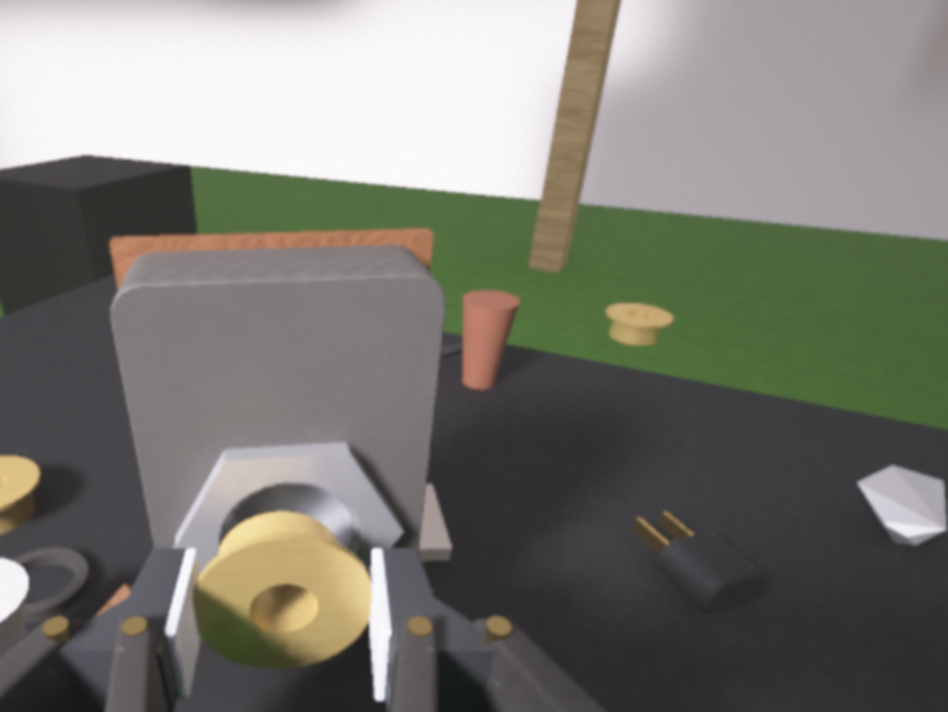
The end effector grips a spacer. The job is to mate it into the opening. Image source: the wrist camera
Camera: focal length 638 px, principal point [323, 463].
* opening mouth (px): [290, 539]
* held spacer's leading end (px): [279, 561]
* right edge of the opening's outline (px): [353, 533]
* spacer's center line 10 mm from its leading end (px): [282, 589]
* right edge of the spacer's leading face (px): [341, 554]
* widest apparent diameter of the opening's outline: 126 px
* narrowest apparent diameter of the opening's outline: 96 px
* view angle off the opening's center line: 41 deg
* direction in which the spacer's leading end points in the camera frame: [-0.11, -0.55, 0.83]
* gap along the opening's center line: 7.1 mm
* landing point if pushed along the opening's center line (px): [278, 542]
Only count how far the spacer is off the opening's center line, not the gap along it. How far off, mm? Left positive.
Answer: 3.2 mm
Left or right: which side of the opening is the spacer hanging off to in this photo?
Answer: left
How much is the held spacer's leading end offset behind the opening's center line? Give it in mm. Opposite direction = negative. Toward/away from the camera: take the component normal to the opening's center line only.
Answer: 0.4
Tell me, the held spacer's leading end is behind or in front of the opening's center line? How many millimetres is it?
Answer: 0.4 mm behind
